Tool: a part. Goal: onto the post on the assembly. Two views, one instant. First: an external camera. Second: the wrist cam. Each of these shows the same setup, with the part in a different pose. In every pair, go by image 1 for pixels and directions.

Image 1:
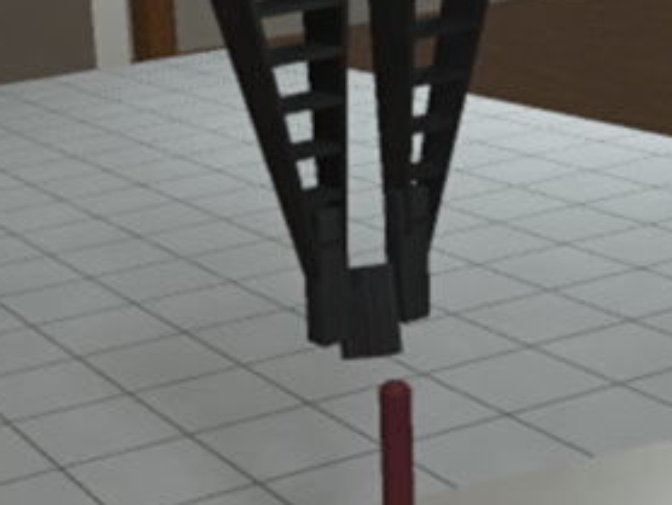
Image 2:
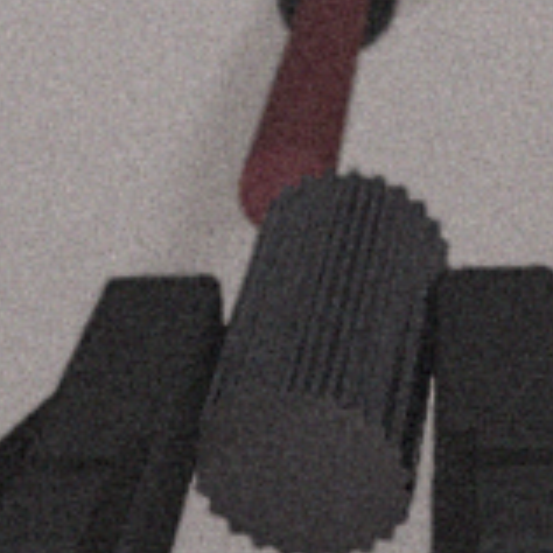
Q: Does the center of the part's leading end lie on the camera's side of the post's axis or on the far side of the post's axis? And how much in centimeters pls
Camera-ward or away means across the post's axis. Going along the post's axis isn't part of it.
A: Camera's side, 0.4 cm

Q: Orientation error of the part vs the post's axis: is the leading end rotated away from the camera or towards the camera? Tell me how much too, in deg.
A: Towards, 16 degrees

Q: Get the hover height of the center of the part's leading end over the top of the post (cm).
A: 0.8 cm

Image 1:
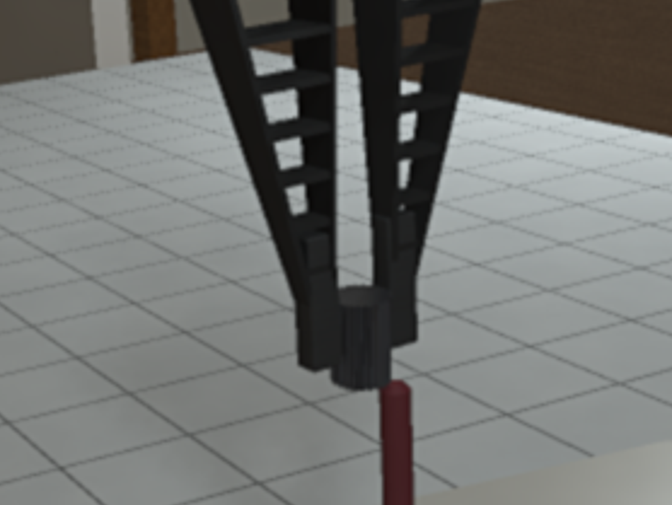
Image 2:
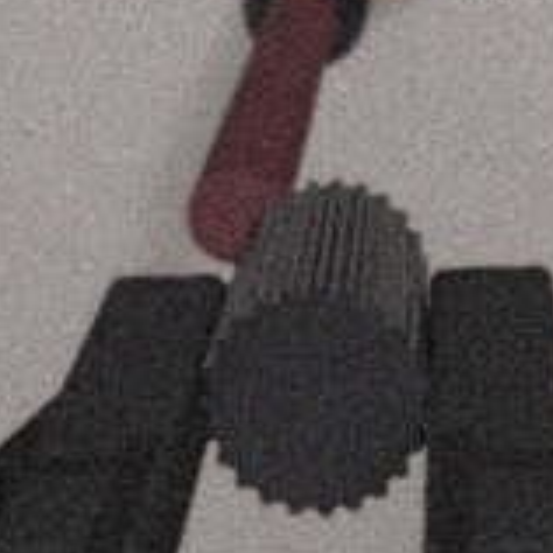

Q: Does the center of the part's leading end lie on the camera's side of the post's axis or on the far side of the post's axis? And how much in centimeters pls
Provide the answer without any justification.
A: Camera's side, 0.3 cm

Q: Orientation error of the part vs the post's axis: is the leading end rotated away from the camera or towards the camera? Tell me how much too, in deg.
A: Away, 4 degrees

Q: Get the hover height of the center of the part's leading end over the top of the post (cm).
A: 0.2 cm
